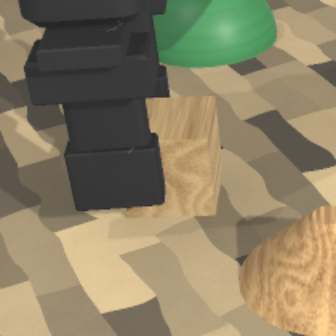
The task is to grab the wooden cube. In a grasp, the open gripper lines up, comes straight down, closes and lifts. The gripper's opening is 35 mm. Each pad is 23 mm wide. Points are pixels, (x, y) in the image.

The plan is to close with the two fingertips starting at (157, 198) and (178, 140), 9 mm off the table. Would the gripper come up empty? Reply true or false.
false
